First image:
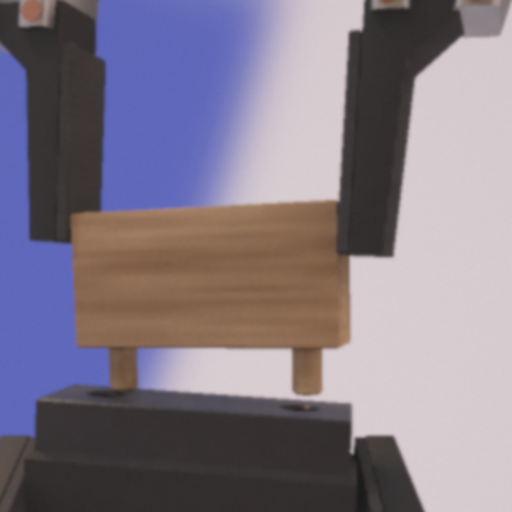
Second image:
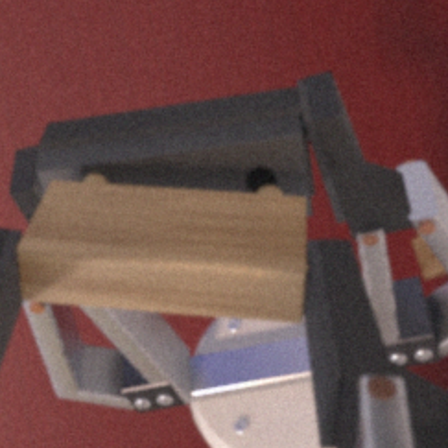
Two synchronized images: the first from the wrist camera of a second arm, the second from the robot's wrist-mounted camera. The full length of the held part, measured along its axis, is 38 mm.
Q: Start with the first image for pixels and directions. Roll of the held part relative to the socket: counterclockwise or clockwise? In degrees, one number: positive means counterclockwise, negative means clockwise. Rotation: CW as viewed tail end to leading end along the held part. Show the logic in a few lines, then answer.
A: Across its leading end, its midline runs from [111, 389] to [322, 394]
Matched to the socket, that would run from [104, 392] to [324, 391]
So it's rolled about 11° clockwise
Answer: -11

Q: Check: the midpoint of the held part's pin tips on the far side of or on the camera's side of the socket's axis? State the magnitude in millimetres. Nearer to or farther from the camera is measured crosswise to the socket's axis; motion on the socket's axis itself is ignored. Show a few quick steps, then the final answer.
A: The first image: leading end at [212, 391], socket at [200, 400]
The second image: leading end at [182, 190], socket at [175, 193]
Let g be the gap along the axis, d the offset away from the first image's camera, and s the offset to the right in the first image
s ≈ 2.4 mm
In the first image it looks 2.0 mm out along the axis: 0.99 g + 0.16 d = 2.0
In the second image it looks -1.0 mm out along the axis: 0.5 g - 0.78 d - 0.38 s = -1.0
Solving: g = 1.8 mm, d = 1.3 mm
Answer: far side, 1.3 mm

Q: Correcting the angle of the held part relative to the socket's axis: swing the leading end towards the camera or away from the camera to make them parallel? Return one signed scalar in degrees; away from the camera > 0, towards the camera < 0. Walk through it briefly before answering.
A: If it were straight, the held part would be seen about 81° from end-on
It's seen about 82° from end-on
Its tail end leans 82 - 81 = 1° away from the camera, so its leading end points towards the camera
Answer: 1

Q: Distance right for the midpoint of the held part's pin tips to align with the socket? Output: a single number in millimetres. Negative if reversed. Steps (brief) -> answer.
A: Leading end at [212, 391], socket at [200, 400]
Gap along the axis ≈ 1.8 mm
Pushed straight in, it lands at [212, 400]
Its miss has a component of 11.3 px right
Scale that way ≈ 4.76 px/mm
Offset = 11.3 / 4.76 = 2.4 mm
Answer: -2.4

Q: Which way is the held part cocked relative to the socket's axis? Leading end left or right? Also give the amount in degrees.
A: right, 4°

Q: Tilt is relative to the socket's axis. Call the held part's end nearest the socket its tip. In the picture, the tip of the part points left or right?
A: right
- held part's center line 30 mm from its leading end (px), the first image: [208, 248]
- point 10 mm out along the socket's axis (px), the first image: [202, 353]
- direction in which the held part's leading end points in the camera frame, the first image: [0.02, 1.00, 0.08]
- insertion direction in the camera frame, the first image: [-0.05, 0.99, 0.09]
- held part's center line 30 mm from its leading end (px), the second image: [164, 263]
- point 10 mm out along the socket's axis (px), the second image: [172, 215]
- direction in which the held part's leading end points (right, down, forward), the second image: [0.13, -0.44, 0.89]
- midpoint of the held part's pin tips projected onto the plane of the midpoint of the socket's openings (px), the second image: [182, 186]
